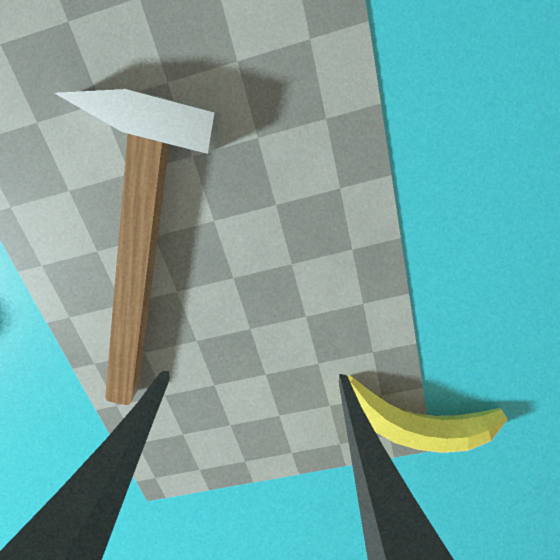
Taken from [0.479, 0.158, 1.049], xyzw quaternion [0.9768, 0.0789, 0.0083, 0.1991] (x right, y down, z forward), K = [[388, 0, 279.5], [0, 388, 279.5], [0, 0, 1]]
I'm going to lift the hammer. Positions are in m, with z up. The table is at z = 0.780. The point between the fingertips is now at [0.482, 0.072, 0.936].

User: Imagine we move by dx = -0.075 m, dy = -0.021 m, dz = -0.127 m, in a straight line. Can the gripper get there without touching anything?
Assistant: Yes.

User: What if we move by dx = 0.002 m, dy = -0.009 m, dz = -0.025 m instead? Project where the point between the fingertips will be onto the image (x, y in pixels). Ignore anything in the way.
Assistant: [259, 357]

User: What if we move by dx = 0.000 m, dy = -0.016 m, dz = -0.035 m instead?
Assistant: [255, 357]
